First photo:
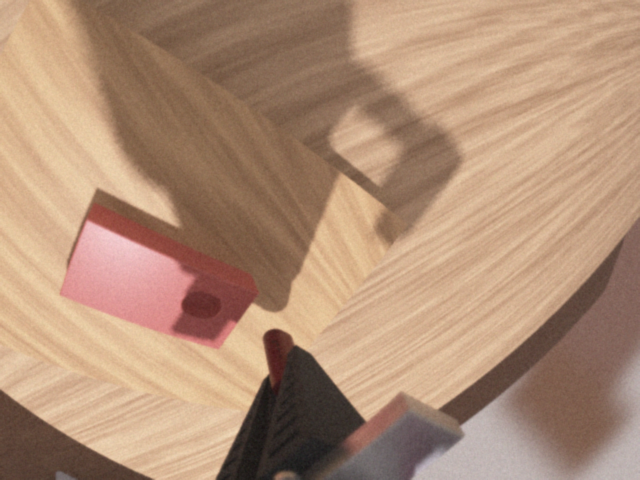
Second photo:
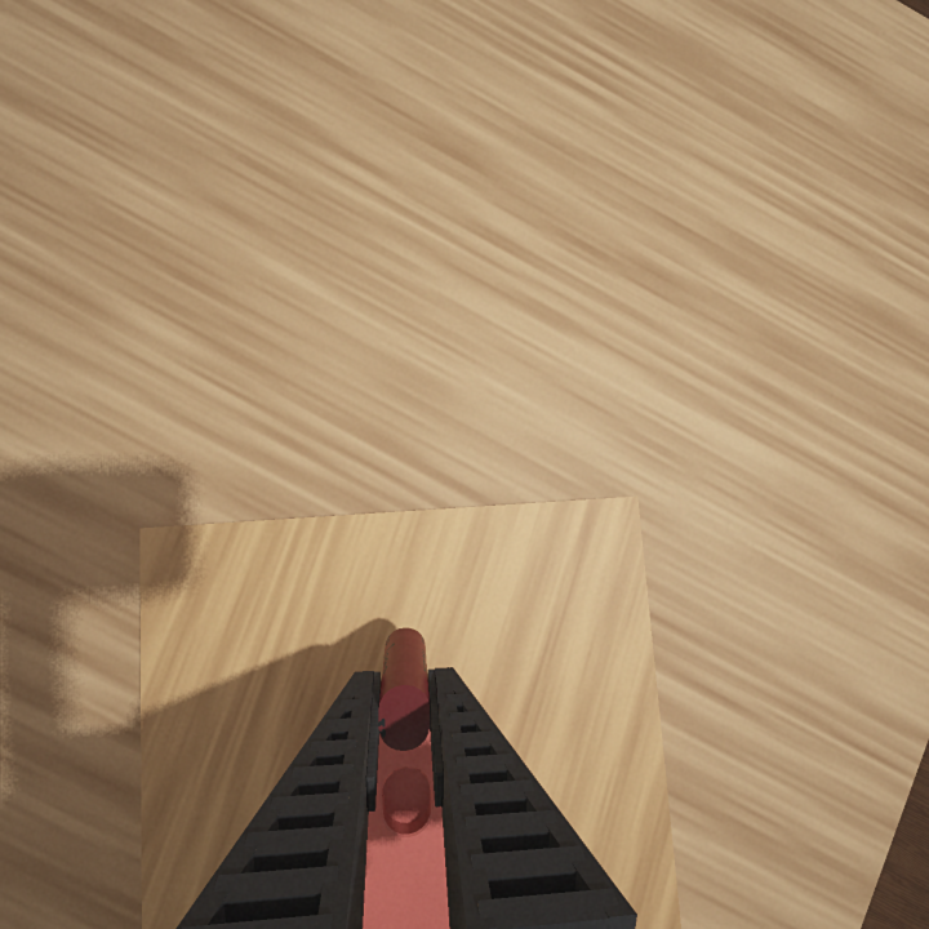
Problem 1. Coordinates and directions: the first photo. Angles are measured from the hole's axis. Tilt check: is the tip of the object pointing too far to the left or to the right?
right
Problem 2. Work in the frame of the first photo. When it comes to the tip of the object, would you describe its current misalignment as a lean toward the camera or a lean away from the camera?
Away
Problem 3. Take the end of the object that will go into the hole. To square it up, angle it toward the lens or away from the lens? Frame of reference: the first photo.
Toward the lens
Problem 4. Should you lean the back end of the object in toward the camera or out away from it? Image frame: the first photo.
away
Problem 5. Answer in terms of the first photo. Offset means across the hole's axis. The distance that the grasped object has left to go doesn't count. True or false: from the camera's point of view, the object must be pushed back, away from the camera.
False
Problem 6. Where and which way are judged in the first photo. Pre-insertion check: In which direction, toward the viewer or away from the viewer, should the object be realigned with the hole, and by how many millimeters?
Toward the viewer, 27.6 mm
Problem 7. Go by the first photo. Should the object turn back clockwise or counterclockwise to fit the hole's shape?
counterclockwise
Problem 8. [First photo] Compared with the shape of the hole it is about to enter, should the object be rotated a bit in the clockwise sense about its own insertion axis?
No
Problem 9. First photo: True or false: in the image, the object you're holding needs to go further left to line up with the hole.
True
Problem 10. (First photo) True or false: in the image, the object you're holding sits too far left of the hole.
False
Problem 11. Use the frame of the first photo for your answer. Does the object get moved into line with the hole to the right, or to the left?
left
